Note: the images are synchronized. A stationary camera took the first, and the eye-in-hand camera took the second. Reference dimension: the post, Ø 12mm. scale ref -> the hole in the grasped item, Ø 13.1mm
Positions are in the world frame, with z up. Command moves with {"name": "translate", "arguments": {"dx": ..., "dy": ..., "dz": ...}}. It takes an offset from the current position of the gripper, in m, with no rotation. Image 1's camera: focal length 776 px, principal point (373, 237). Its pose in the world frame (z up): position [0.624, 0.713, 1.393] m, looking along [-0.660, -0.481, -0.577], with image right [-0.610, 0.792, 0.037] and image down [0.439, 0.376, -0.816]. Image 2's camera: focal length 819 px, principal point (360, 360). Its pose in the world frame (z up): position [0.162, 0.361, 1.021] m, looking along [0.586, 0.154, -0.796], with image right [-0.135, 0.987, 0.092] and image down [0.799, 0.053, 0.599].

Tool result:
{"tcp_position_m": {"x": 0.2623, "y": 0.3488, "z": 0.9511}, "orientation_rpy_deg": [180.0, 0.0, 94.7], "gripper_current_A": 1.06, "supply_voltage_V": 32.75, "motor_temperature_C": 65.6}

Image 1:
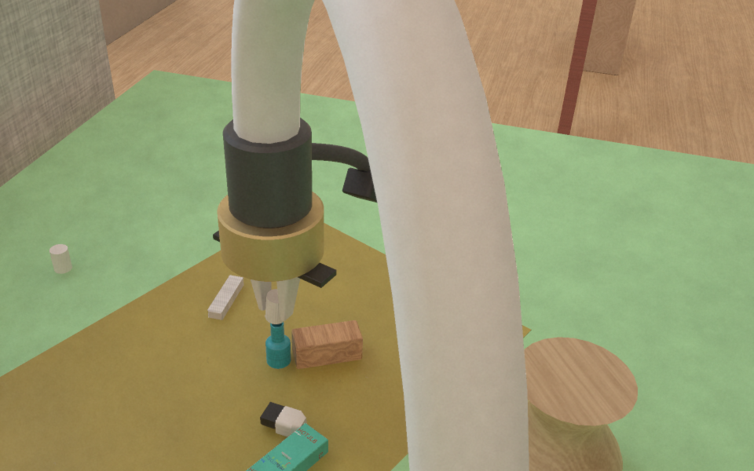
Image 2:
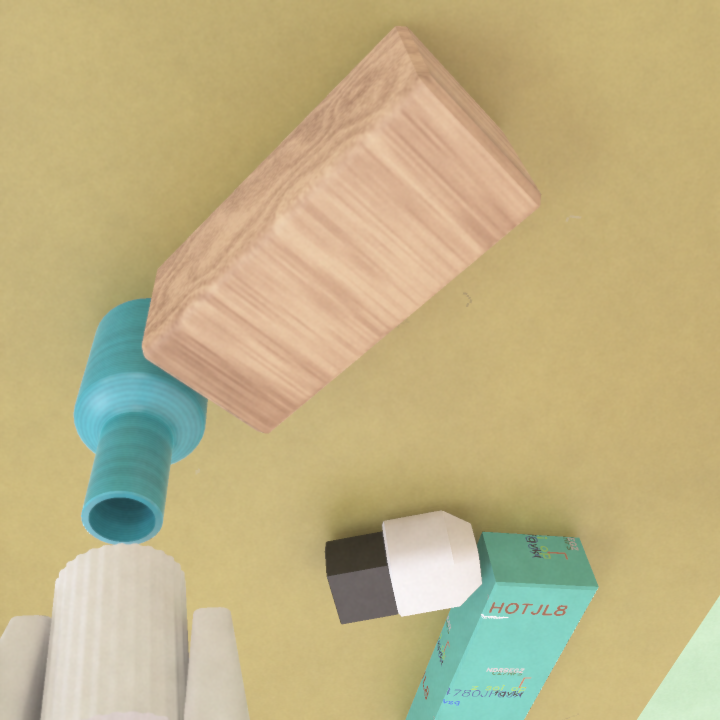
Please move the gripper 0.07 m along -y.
{"name": "translate", "arguments": {"dx": 0.0000, "dy": -0.0700, "dz": 0.0000}}
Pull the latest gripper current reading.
1.06 A
